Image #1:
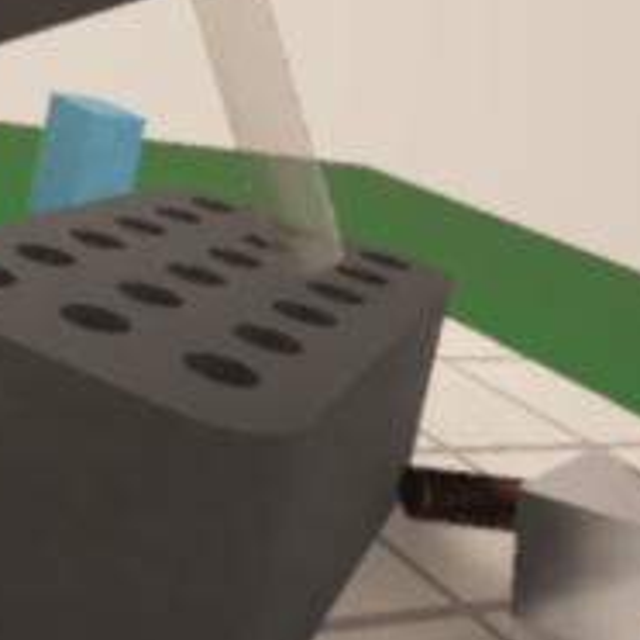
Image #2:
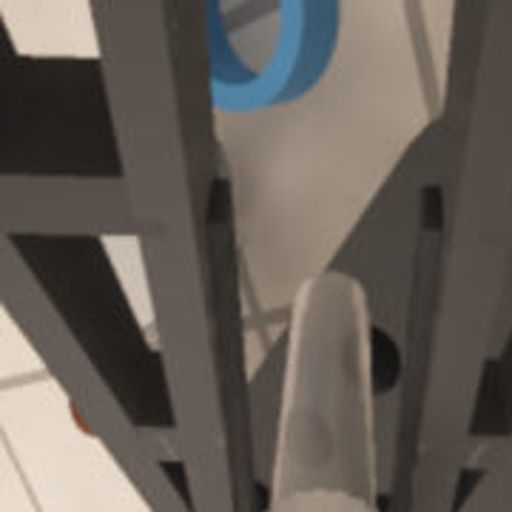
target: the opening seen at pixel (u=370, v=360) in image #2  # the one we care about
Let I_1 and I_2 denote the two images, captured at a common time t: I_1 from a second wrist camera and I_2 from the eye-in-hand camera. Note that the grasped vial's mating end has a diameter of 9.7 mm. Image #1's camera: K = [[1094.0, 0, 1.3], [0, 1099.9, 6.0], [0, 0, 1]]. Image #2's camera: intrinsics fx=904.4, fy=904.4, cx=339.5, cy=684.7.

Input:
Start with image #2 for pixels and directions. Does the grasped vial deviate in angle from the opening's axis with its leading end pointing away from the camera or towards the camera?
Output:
away

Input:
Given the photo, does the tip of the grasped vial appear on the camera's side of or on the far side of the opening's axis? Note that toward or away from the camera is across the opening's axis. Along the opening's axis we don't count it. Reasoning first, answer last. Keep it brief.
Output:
Image #2: leading end at [330, 306], opening at [370, 360]
Image #1: leading end at [309, 262], opening at [267, 338]
Let g be the gap along the axis, d the offset away from image #2's camera, and s the offset downward in image #2
s ≈ -9.1 mm
In image #2 it looks 0.8 mm out along the axis: 0.54 g + 0.84 d + 0.05 s = 0.8
In image #1 it looks 11.2 mm out along the axis: 0.96 g + 0.25 d + 0.16 s = 11.2
Solving: g = 15.4 mm, d = -8.4 mm
Final answer: camera's side

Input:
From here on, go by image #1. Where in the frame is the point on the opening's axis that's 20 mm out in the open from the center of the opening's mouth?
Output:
[296, 207]

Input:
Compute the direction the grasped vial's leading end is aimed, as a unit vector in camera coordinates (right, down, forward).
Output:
[0.30, 0.95, 0.05]

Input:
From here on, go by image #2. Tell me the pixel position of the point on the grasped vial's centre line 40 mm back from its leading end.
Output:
[325, 455]

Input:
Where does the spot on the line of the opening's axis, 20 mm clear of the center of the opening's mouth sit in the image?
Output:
[304, 406]

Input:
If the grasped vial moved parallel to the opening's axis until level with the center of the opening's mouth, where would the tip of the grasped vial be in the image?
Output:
[383, 277]

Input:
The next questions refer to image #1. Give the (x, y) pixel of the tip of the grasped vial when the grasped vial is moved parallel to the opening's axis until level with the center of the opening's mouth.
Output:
[284, 371]
